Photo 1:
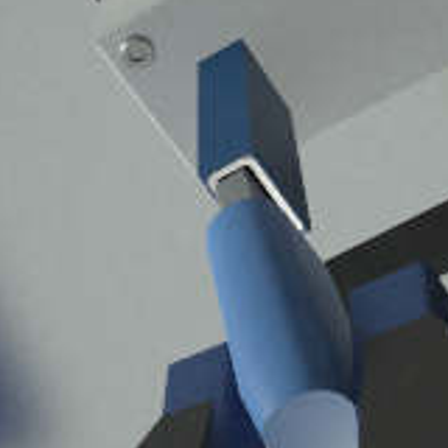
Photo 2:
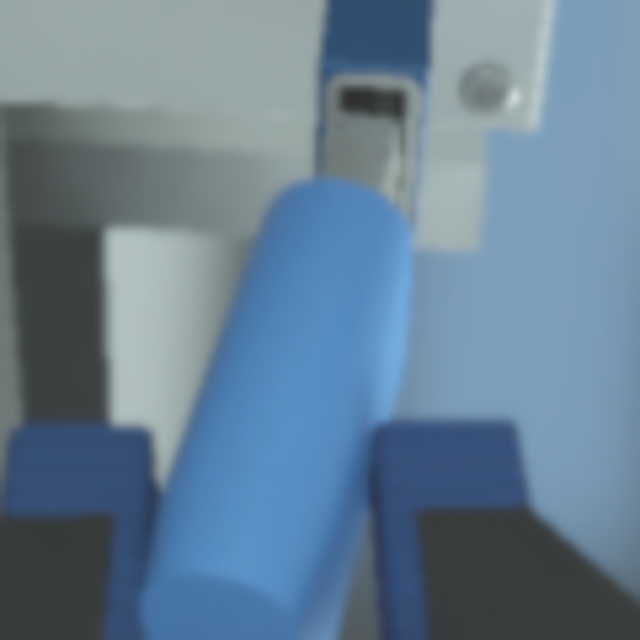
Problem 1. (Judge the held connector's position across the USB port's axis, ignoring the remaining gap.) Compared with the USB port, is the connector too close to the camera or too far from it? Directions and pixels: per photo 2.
Too far
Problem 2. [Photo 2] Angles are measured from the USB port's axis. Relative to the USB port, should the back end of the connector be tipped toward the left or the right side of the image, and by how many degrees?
Toward the right side, 8 degrees
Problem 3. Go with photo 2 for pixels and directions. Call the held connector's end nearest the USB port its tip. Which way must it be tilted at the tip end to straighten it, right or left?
left
